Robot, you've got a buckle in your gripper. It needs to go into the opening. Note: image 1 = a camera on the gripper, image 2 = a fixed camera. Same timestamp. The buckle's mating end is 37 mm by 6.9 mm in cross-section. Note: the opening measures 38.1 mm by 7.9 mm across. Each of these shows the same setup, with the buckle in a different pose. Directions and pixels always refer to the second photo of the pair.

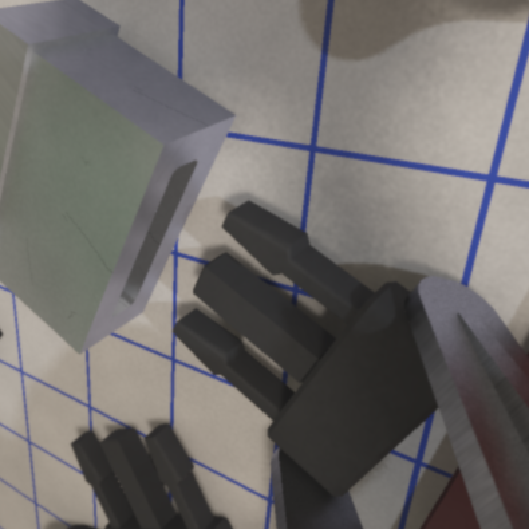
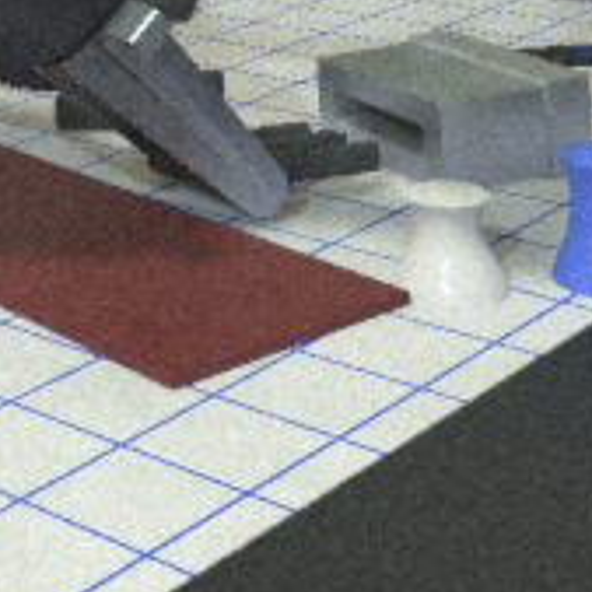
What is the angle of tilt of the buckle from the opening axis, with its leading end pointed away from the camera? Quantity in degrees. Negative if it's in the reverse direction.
1

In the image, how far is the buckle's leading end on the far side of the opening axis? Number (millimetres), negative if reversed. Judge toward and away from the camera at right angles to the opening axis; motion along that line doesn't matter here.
1.3

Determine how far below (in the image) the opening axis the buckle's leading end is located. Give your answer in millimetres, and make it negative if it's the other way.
3.9

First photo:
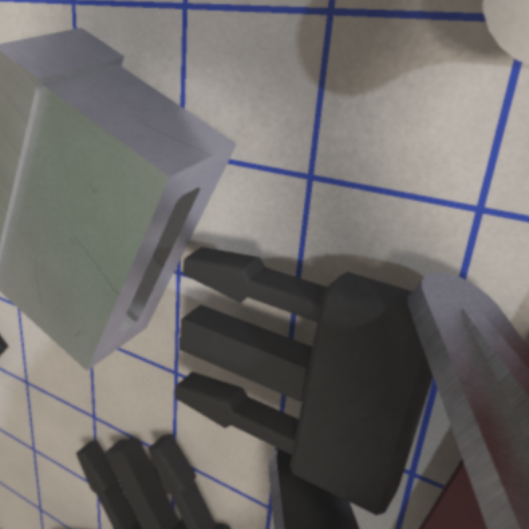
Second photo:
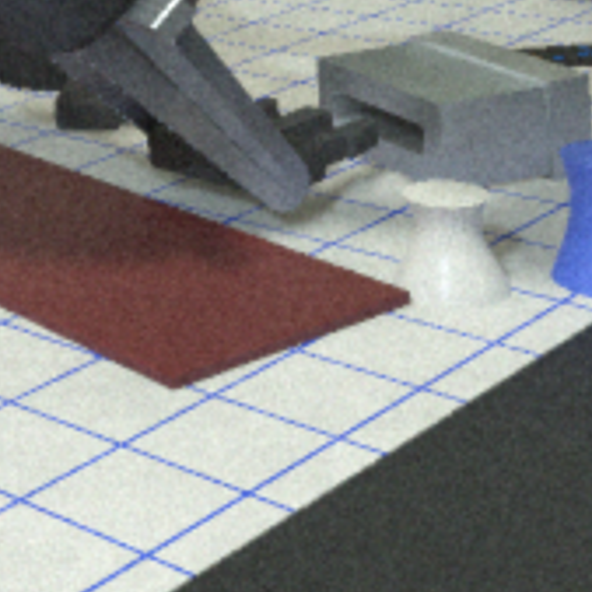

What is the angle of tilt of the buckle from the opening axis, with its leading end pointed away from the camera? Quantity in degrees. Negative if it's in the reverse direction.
20

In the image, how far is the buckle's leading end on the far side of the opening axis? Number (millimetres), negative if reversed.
5.9

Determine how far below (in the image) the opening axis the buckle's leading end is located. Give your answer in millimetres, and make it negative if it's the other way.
-2.7

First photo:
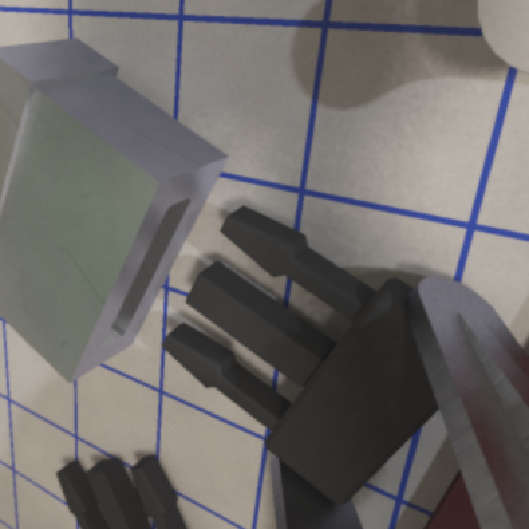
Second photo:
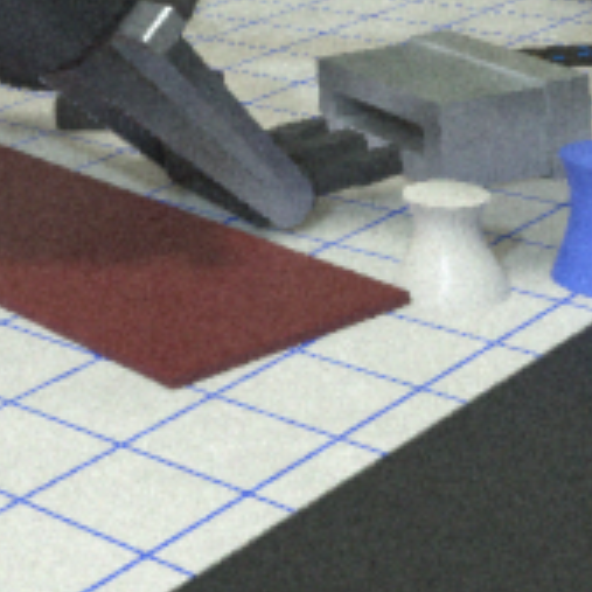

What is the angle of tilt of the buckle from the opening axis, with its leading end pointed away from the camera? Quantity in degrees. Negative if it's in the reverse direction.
0

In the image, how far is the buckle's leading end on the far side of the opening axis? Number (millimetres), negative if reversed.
-5.1

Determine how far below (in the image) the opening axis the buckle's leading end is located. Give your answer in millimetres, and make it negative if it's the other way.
4.5
